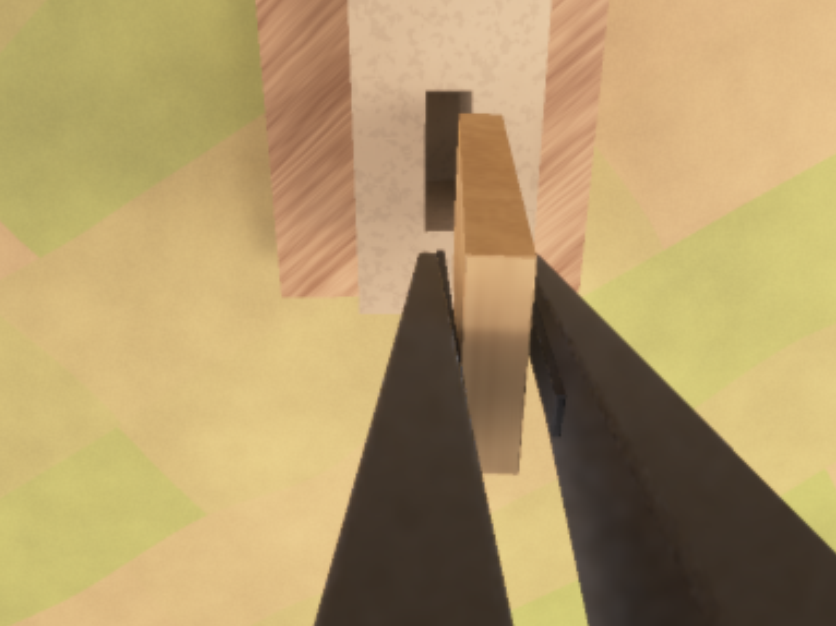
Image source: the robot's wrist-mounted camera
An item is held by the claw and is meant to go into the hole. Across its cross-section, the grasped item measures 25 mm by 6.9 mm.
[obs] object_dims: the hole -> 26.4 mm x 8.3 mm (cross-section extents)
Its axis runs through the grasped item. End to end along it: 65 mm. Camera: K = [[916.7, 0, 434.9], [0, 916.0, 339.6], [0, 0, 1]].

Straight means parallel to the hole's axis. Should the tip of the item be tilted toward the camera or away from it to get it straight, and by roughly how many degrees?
Toward the camera, 6°
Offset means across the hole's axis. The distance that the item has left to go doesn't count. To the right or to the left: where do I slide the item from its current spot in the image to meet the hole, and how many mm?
To the left, 3.9 mm
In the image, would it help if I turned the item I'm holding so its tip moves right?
No
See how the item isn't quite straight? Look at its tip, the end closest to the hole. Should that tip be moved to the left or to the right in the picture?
Left
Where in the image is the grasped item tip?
[476, 189]
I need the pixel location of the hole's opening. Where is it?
[447, 164]
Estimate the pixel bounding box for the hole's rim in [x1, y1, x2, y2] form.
[424, 90, 473, 231]
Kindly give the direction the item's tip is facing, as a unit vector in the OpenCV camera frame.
[0.01, -0.43, 0.90]
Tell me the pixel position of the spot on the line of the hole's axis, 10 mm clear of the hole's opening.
[451, 184]
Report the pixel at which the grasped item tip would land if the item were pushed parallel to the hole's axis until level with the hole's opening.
[469, 159]
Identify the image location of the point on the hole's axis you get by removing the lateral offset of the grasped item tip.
[453, 194]
